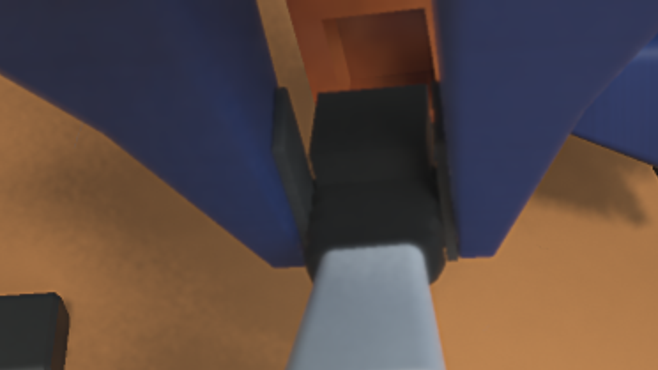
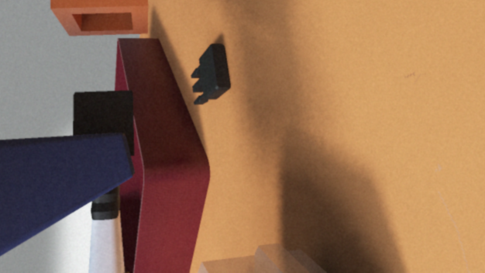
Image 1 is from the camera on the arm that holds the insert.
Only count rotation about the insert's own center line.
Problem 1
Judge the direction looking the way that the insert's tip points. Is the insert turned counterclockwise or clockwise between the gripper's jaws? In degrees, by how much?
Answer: 2.4° counterclockwise
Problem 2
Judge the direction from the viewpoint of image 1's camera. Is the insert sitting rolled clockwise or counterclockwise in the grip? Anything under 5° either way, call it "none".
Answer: none
